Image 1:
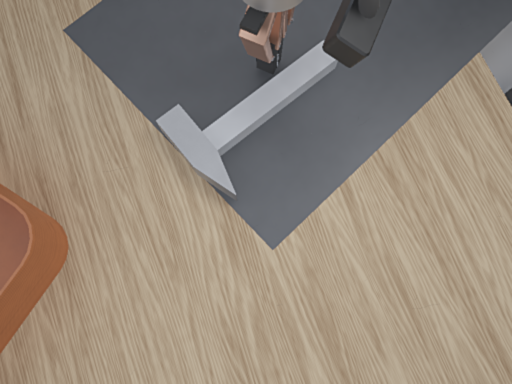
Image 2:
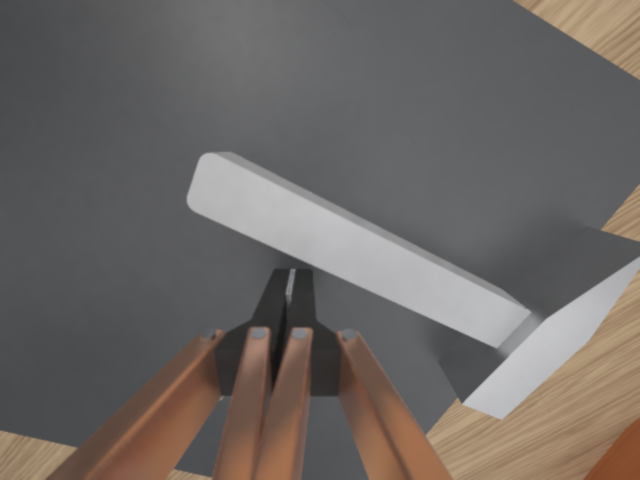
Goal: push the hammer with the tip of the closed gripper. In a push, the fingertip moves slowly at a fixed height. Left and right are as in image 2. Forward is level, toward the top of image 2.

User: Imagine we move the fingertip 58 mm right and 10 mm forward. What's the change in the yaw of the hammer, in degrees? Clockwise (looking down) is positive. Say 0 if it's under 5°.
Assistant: 22

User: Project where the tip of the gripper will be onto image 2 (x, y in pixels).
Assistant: (412, 267)
